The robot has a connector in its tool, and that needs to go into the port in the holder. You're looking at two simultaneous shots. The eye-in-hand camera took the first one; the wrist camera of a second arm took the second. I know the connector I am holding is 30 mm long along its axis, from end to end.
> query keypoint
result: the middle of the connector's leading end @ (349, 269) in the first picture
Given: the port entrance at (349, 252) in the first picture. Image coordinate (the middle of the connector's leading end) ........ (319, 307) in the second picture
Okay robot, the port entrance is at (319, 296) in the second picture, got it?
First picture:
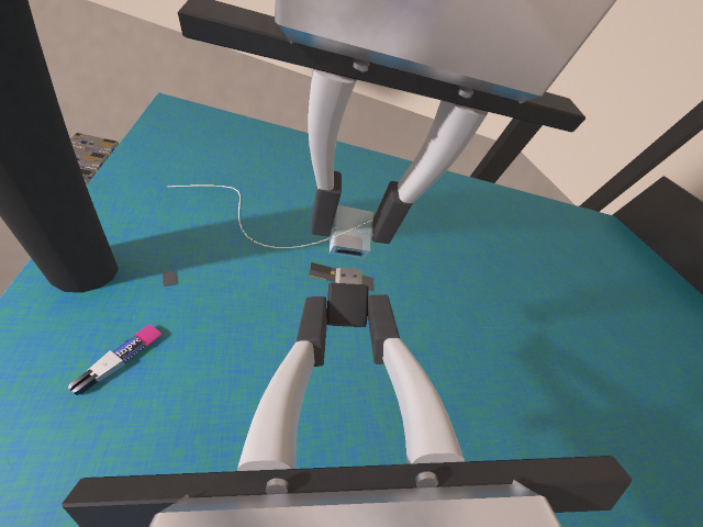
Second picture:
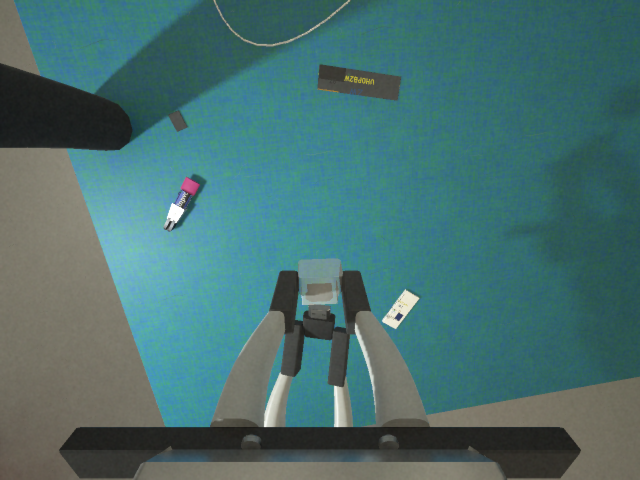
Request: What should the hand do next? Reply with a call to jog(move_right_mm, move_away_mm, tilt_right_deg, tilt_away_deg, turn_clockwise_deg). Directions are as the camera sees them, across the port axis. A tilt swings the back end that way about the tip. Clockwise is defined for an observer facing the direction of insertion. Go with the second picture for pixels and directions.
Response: jog(-0.1, 0.0, 0, 0, 12)
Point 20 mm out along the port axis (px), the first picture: (348, 287)
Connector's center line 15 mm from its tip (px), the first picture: (347, 296)
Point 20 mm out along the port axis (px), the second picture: (318, 317)
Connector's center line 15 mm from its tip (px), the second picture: (319, 321)
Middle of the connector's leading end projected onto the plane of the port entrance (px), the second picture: (319, 296)
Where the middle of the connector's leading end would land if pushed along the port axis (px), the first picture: (349, 252)
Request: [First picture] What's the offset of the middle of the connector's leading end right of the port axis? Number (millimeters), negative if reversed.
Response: +0.1
